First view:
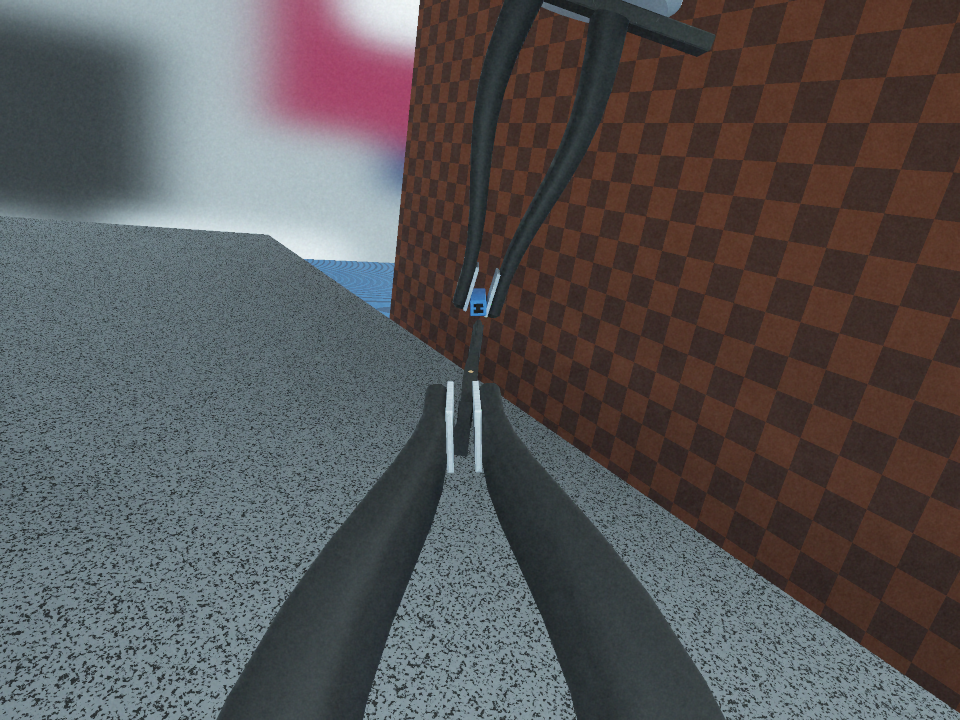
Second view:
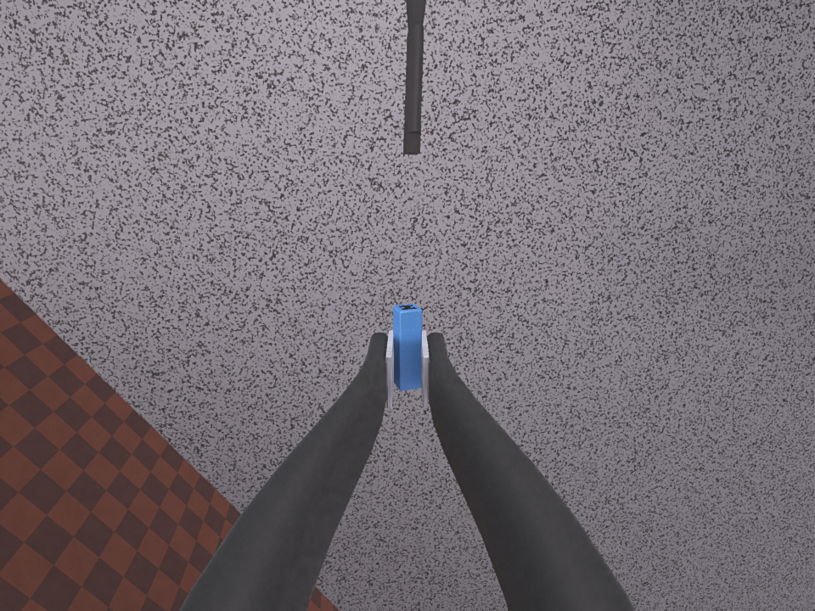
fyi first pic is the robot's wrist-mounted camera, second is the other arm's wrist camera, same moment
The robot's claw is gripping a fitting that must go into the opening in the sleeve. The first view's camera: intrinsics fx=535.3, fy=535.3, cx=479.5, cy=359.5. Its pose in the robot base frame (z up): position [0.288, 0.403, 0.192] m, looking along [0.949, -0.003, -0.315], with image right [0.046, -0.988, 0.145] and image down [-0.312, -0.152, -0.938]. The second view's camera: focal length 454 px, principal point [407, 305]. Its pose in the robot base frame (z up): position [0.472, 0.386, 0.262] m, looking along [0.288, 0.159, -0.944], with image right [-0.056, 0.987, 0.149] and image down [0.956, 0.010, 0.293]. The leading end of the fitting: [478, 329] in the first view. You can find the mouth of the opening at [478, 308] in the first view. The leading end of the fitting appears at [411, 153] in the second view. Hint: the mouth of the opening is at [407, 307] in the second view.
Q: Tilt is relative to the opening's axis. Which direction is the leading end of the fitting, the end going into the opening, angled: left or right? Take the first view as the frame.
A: right
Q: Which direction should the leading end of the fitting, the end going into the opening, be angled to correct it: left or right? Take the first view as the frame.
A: left
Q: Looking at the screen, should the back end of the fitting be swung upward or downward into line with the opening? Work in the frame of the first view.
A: upward
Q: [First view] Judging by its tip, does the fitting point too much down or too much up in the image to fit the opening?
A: up
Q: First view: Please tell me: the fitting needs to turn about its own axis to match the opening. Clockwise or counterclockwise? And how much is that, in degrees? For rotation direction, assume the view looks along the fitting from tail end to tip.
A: Can't tell exactly from this view: probably between 7.0° clockwise and 21.0° counterclockwise. I'd look again from closer, or from another side.
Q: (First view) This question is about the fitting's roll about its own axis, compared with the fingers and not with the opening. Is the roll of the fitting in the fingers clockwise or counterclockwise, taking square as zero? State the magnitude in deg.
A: Unclear from this view: probably between 24.0° clockwise and 4.0° counterclockwise. I'd look again from closer, or from another side.
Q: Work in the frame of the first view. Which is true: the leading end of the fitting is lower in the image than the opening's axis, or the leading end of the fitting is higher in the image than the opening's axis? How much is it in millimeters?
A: higher, 2.9 mm
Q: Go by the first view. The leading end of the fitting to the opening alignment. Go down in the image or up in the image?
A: down
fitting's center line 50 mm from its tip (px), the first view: [467, 396]
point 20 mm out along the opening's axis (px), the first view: [478, 321]
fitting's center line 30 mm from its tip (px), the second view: [415, 22]
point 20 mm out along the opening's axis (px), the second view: [407, 236]
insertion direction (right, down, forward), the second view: [0.00, 0.96, 0.28]
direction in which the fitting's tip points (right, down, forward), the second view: [-0.03, 0.98, 0.19]
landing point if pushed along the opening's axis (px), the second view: [411, 310]
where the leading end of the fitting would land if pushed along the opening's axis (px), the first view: [477, 301]
